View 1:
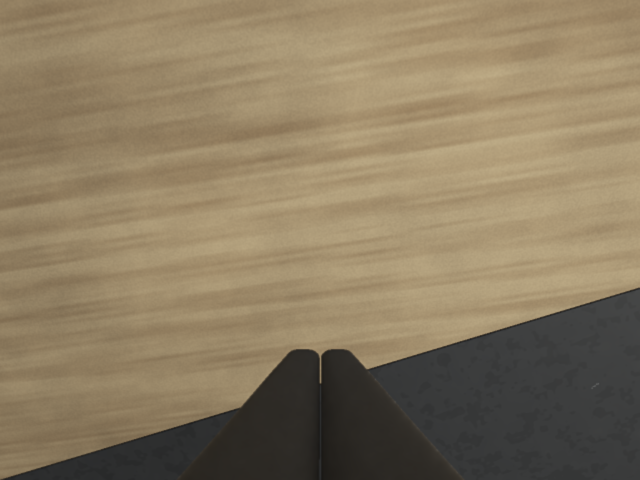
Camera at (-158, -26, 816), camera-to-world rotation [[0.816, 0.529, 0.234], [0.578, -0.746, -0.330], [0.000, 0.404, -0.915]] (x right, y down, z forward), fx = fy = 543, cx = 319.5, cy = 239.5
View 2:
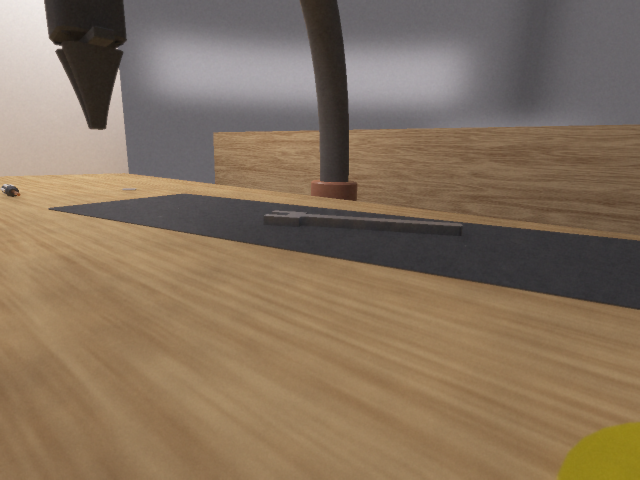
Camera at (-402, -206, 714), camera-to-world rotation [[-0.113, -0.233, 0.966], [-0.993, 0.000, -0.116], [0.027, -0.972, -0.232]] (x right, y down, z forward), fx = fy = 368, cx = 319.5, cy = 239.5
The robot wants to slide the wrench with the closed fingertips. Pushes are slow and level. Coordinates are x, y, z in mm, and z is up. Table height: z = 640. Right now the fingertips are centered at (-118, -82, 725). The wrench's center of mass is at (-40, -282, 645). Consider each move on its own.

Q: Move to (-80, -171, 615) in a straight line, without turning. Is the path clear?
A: No.

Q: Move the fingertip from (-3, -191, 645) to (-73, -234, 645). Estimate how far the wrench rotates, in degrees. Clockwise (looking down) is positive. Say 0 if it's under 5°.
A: -26

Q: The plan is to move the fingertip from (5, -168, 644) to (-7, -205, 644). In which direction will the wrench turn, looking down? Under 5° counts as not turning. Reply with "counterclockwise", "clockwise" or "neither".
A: neither

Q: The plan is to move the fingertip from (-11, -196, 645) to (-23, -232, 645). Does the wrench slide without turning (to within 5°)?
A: Yes

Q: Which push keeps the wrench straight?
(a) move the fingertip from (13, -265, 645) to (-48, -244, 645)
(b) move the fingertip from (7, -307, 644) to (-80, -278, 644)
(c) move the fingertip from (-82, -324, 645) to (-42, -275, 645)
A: (c)

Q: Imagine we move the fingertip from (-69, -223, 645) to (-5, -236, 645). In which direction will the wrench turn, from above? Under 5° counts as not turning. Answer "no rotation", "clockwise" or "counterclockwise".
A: clockwise

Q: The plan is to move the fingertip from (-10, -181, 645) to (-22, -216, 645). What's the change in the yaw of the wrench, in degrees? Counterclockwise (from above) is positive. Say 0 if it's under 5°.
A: 0

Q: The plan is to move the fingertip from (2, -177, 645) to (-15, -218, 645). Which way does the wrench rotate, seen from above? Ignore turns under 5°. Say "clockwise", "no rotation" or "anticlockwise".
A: no rotation
